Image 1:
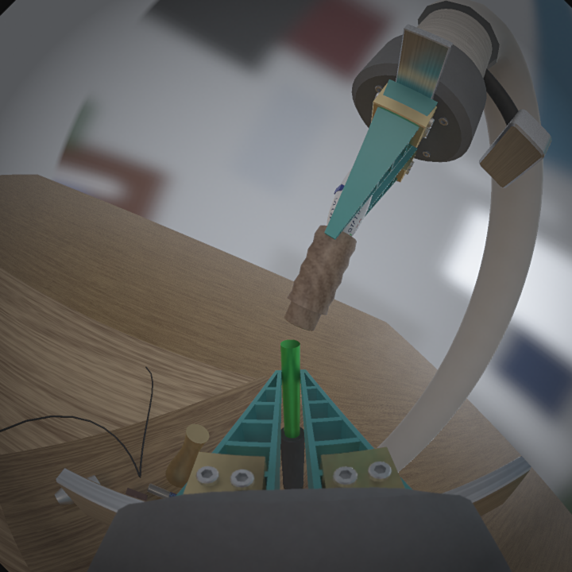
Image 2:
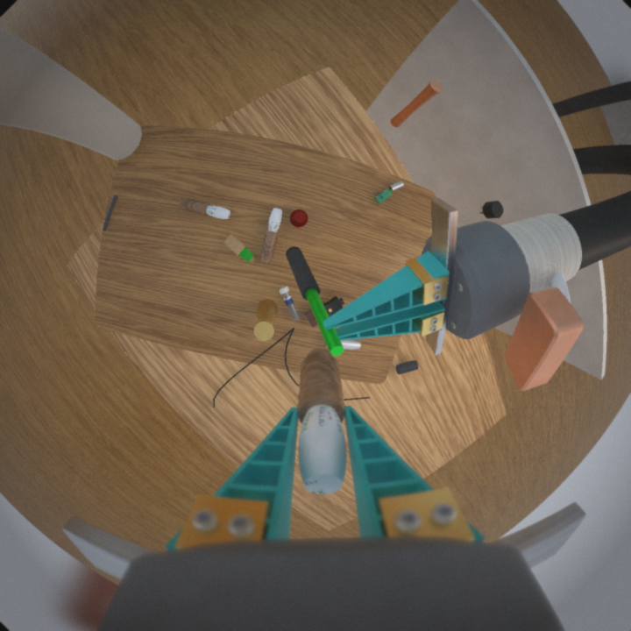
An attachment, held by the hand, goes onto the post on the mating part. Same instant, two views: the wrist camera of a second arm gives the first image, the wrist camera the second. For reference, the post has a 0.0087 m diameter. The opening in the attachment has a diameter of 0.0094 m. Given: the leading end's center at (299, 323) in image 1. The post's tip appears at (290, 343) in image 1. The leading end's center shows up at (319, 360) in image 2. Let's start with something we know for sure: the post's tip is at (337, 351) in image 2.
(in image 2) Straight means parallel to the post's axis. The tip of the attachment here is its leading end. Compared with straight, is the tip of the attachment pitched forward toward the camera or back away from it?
The tip is pitched back away from the camera.
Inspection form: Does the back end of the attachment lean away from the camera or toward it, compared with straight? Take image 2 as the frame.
The back end leans 25° toward the camera.
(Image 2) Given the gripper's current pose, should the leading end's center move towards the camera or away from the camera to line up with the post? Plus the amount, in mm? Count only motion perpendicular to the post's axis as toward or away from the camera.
away, 5 mm
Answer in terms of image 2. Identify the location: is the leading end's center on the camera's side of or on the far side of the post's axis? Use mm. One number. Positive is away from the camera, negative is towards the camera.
-5
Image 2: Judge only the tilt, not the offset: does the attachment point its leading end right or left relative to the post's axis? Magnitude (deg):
right, 8°
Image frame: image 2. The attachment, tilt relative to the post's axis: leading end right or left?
right
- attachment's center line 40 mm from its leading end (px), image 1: (333, 246)
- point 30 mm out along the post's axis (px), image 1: (288, 276)
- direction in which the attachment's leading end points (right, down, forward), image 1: [-0.39, 0.92, 0.08]
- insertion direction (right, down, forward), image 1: [0.02, 0.97, 0.26]
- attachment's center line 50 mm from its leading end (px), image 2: (321, 422)
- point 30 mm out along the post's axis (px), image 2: (355, 393)
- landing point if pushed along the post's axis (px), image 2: (317, 354)
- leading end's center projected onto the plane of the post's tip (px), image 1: (299, 333)
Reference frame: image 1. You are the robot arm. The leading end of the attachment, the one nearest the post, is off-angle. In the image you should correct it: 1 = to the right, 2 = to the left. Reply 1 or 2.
1
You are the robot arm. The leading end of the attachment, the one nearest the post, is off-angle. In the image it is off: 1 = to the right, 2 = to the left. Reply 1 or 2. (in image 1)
2
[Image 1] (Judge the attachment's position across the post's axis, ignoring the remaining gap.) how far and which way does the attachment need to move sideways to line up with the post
4 mm left
